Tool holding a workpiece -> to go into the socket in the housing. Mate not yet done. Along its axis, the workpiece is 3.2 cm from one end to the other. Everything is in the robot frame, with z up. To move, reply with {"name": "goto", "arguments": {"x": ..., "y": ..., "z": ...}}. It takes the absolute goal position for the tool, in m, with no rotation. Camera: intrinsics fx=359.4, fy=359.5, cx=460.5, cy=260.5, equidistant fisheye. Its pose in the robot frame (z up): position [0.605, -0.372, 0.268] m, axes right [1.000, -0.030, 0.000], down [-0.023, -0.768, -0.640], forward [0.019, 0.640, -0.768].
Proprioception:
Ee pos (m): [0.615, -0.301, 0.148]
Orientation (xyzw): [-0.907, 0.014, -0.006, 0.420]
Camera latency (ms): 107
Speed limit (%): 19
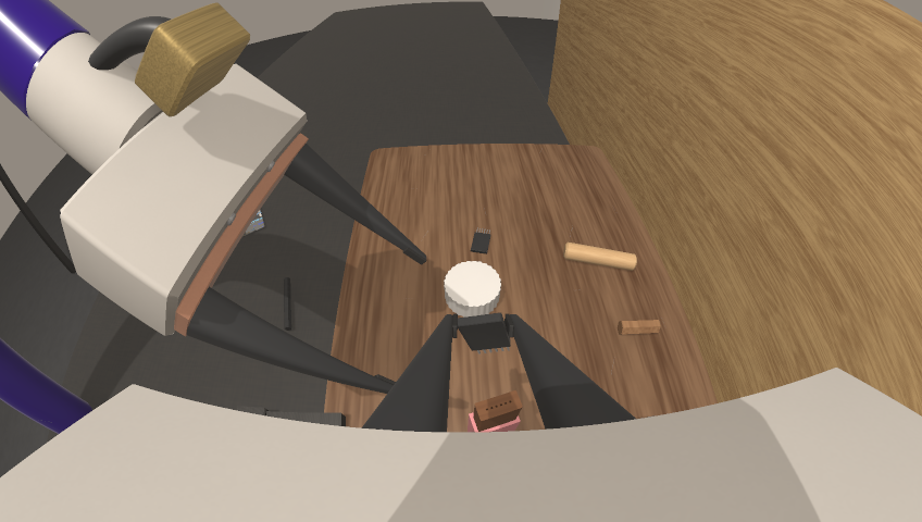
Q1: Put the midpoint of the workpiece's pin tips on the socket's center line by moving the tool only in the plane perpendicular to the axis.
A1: {"name": "goto", "arguments": {"x": 0.620, "y": -0.314, "z": 0.148}}
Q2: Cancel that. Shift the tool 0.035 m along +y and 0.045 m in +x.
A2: {"name": "goto", "arguments": {"x": 0.660, "y": -0.266, "z": 0.148}}
